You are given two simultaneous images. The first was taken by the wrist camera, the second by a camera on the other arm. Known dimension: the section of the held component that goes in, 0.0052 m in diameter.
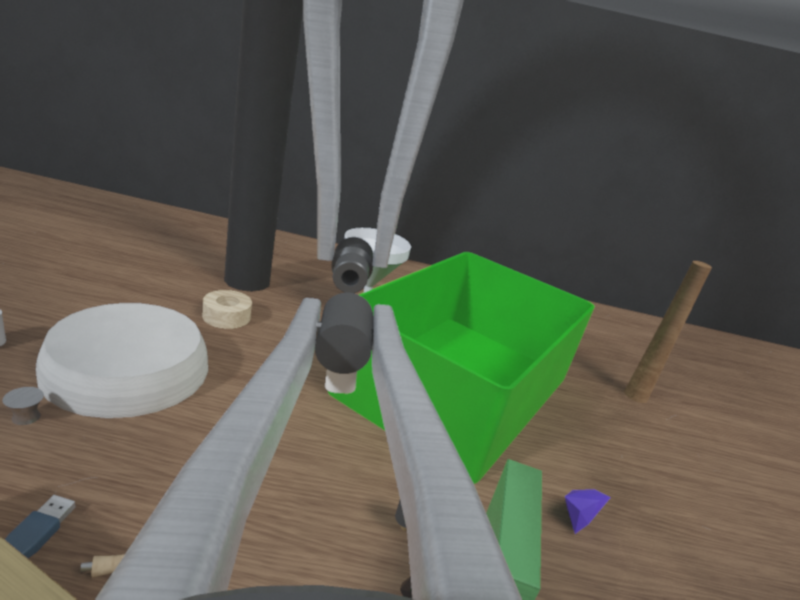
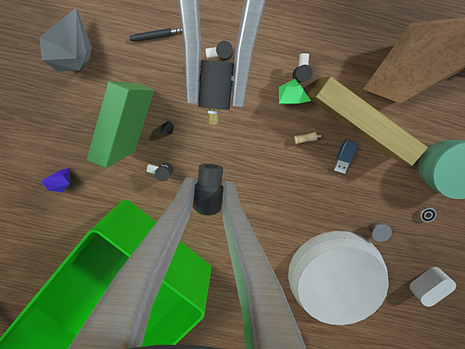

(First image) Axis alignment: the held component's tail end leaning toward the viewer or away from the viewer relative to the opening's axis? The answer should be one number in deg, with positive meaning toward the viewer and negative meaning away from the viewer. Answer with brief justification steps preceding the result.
Leading end at (349, 304)
20 mm back along its center line: (345, 335)
If it were straight, that would be at (344, 335)
The difference has a component of 0.5 px toward the viewer
At about 3.21 px/mm, that's 0.5 / 3.21 = 0.2 mm
Its tail end leans asin(0.2 / 20) = 1° that way, so its leading end points away from the viewer
Answer: 1

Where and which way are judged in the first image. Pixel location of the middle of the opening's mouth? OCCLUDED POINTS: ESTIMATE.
(350, 277)

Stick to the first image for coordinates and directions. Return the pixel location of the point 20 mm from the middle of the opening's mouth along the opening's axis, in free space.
(345, 302)

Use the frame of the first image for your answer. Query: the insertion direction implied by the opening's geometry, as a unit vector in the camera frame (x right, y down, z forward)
[0.00, -0.43, 0.90]

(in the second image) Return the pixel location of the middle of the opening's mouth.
(211, 166)

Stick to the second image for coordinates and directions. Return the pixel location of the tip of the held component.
(212, 123)

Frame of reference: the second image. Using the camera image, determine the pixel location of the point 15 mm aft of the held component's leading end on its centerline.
(215, 91)

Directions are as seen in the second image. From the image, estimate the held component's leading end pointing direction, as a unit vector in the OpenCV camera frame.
[-0.10, 0.95, 0.30]

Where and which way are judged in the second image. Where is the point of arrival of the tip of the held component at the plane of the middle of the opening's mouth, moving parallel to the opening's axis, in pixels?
(208, 166)

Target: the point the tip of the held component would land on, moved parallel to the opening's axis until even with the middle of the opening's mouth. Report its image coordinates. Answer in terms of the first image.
(353, 278)

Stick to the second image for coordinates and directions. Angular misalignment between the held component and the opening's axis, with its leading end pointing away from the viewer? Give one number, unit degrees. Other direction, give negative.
0
